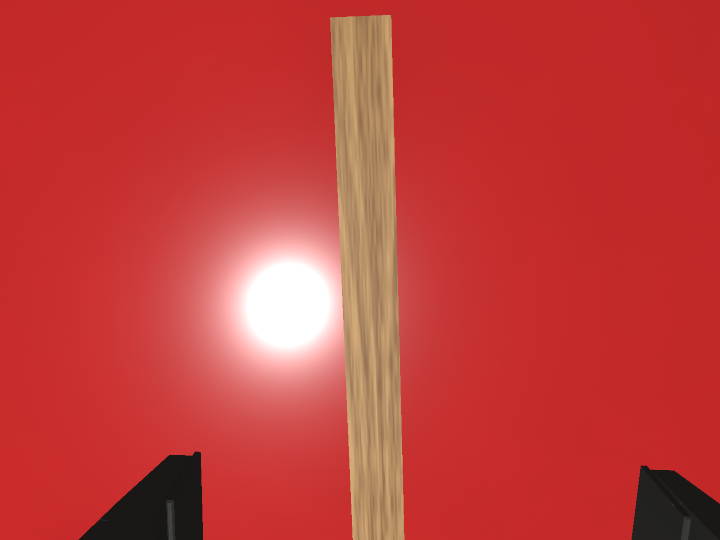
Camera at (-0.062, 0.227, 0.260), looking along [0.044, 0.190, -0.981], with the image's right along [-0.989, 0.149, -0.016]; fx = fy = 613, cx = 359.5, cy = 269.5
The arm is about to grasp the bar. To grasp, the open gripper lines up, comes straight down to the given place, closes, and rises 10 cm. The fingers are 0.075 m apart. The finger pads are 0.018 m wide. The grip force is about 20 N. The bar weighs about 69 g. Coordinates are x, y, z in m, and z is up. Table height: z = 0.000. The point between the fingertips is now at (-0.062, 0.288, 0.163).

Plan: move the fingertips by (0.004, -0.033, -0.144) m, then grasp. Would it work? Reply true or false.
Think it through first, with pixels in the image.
Open fingertips: (272, 218) and (462, 224)
Their height above the table: 0.019 m
Way in: clear.
The fingers overlap it by 0.006 m from their tips.
Width at the pads: 0.022 m
Once gripped, the pads press on it head-on.
Weight: about 69 g
Center of mass: (370, 293), 0.030 m horizontally from the middle of where it's gripped
The pads can hold that.
Answer: true
